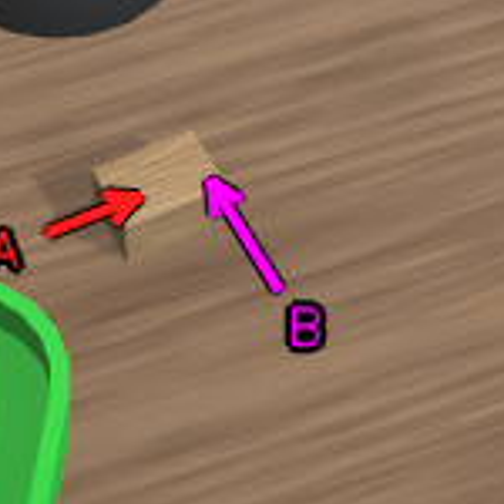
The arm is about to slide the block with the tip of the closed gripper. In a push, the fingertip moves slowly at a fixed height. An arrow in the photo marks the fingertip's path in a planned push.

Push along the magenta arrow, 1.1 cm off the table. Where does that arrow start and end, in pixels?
From (277, 287) to (211, 182)

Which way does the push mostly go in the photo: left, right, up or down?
up

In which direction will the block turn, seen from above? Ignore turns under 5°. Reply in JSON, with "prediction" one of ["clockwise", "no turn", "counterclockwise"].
{"prediction": "counterclockwise"}
